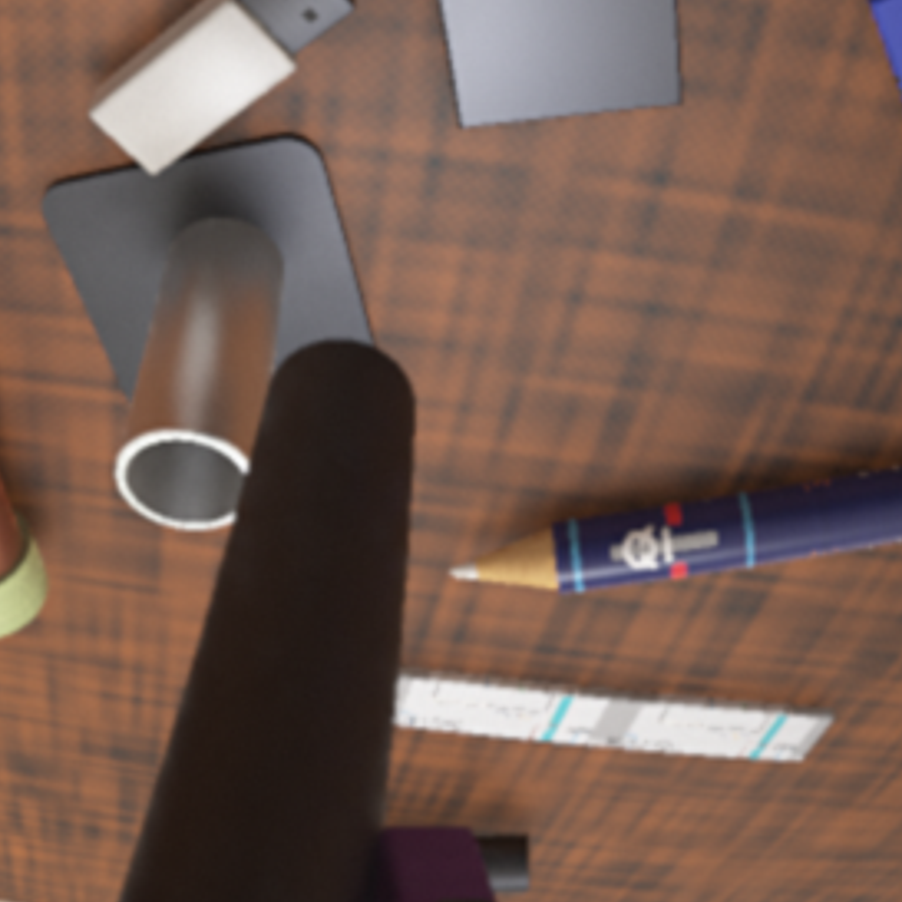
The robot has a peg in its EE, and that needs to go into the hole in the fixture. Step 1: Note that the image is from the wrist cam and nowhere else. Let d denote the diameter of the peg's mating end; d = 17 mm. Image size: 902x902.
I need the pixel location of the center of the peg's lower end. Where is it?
(340, 406)

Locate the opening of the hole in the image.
(185, 482)

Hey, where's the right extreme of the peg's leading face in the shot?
(415, 419)

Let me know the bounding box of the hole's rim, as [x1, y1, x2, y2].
[124, 438, 247, 524]

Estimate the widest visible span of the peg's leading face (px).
151 px

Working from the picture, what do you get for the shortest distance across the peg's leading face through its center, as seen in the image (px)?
132 px

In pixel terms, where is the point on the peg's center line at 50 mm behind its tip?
(285, 726)

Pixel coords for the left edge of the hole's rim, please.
(124, 474)

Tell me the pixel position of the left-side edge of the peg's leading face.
(266, 394)

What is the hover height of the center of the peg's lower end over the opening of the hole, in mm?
13 mm

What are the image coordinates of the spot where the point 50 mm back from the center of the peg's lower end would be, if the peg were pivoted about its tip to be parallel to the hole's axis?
(300, 814)

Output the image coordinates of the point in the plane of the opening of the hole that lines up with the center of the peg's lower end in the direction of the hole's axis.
(345, 331)

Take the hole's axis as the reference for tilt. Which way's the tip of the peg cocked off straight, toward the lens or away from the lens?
Away

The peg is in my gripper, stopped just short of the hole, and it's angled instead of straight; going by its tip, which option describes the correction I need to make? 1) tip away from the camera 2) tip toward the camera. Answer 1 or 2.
2

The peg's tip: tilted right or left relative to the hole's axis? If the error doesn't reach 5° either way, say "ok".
ok

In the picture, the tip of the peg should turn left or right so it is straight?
left

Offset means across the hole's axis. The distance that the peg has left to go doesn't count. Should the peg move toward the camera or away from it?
away

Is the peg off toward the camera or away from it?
toward
